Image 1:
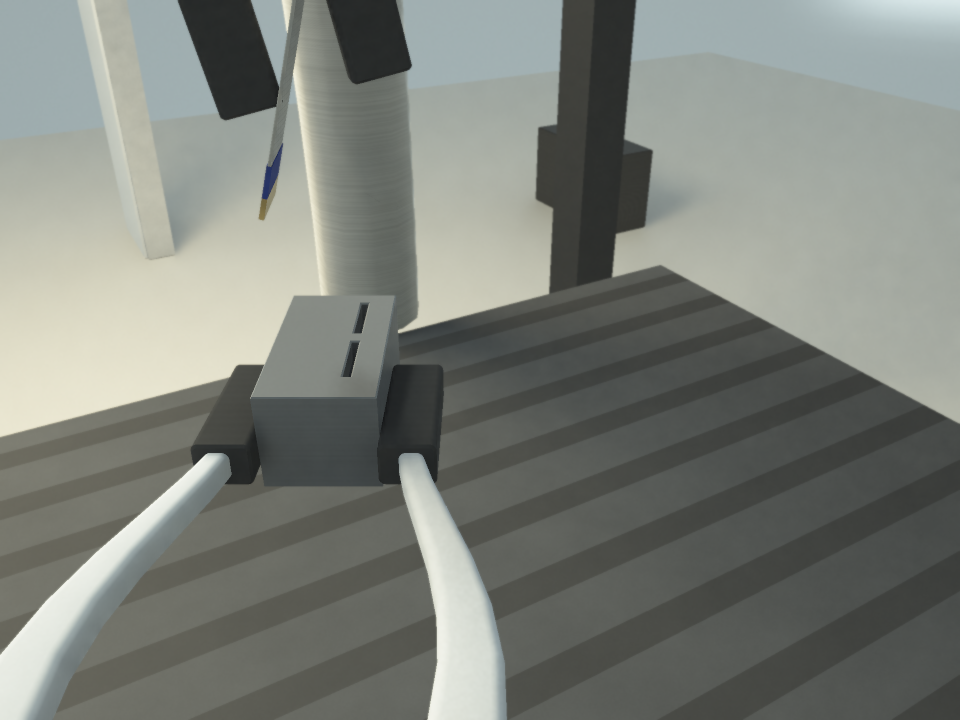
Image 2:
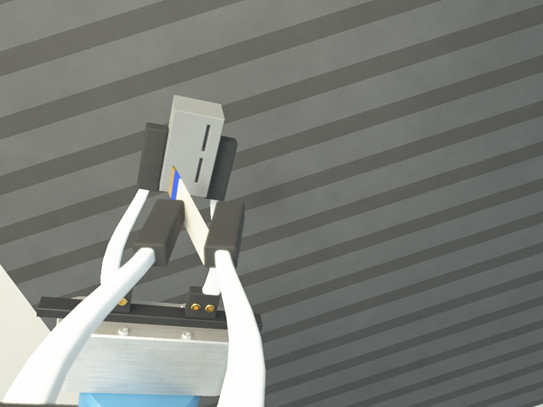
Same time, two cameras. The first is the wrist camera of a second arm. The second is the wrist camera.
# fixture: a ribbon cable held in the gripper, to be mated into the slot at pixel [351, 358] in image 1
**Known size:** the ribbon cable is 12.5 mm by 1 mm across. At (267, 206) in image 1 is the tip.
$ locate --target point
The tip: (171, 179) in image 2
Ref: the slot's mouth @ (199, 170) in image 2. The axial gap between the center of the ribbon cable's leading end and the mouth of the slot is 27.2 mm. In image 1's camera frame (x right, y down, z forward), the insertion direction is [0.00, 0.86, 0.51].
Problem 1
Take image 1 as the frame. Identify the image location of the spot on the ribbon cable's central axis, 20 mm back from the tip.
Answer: (283, 98)
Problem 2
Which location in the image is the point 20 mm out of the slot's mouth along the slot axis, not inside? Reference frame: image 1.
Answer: (342, 260)
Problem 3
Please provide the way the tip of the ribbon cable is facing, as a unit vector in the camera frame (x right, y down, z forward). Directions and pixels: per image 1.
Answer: [-0.27, 0.82, 0.51]
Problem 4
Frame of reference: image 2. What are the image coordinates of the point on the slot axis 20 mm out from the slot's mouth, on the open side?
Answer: (201, 192)
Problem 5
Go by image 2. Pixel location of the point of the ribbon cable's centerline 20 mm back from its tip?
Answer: (185, 207)
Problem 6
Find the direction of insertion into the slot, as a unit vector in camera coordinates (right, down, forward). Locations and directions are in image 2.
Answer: [-0.17, -0.52, 0.84]
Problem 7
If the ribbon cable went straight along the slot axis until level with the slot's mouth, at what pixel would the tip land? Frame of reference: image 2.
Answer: (171, 150)
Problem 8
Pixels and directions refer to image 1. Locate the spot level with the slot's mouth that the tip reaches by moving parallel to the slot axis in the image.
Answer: (284, 337)
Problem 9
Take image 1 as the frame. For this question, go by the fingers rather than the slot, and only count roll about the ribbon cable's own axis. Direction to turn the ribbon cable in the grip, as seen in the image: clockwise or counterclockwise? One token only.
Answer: counterclockwise
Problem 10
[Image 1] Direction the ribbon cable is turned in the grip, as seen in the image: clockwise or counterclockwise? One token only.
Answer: clockwise
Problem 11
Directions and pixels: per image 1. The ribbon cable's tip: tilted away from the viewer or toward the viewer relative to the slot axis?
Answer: away
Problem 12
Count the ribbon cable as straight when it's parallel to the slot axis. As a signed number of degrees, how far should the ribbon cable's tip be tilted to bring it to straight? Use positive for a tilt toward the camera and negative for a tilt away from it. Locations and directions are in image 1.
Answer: +4°
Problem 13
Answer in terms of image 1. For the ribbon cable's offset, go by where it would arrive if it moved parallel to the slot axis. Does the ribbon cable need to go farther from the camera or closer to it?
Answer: Closer to the camera, by 10.7 mm.
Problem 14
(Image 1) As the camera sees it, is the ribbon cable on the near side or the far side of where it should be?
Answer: the far side
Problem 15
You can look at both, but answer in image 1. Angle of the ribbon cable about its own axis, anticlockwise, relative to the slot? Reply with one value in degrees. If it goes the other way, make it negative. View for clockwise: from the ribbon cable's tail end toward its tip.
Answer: +3
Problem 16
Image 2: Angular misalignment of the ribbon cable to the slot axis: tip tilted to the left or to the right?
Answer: left
